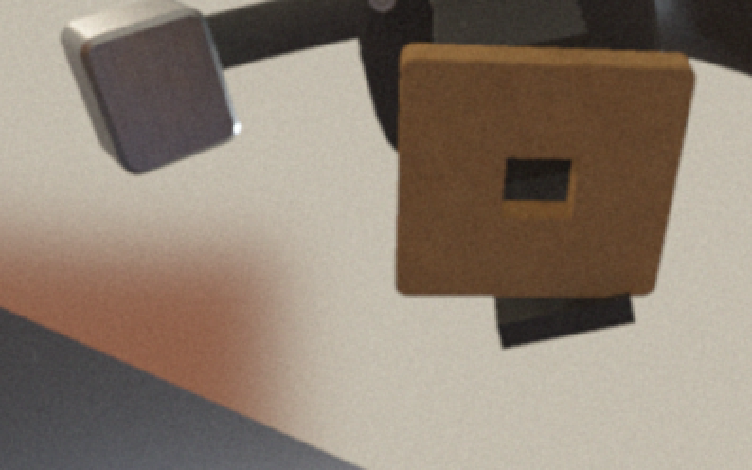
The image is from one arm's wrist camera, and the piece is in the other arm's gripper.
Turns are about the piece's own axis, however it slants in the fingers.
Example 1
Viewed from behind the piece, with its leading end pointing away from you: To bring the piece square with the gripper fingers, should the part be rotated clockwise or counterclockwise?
Clockwise

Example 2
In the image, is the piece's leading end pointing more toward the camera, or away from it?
Toward

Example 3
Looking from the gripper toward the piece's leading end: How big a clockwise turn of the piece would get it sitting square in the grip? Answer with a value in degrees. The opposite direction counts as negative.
14.8

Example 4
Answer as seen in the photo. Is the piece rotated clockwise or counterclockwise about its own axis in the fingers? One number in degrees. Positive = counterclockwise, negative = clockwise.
-14.8

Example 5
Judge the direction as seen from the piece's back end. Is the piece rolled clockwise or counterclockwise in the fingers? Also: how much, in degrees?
Counterclockwise, 14.8 degrees
